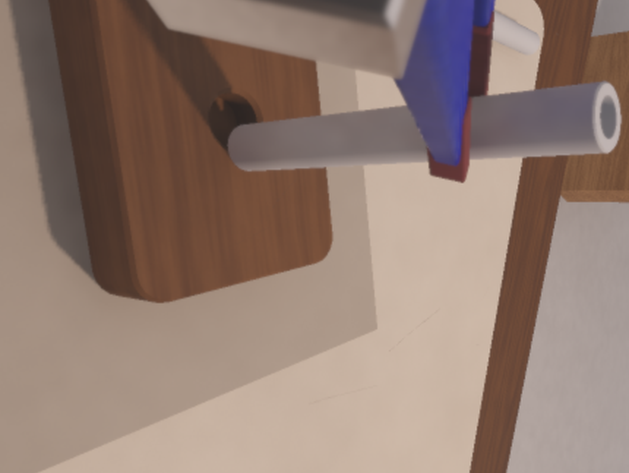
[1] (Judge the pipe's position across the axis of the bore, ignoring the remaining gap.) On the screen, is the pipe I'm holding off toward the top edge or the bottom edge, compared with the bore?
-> bottom
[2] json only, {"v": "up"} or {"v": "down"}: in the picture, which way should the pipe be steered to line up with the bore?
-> {"v": "up"}
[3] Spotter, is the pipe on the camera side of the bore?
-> No
